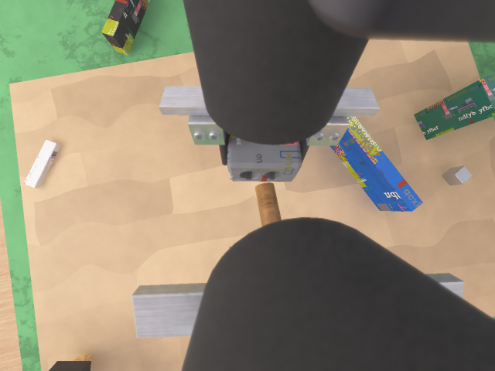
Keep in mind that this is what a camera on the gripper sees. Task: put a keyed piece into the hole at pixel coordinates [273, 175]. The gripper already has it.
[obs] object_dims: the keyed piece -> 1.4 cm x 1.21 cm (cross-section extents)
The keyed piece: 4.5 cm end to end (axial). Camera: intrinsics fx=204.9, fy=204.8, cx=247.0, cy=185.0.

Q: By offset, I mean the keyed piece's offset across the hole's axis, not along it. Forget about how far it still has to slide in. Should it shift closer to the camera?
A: No
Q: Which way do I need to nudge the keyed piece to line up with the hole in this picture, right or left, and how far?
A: Right, 6 mm
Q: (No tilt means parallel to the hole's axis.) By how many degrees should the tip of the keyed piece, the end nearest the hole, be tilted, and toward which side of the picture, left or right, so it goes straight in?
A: 8.7° to the right
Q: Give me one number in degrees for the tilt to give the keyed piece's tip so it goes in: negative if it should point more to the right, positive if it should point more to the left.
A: -8.7°
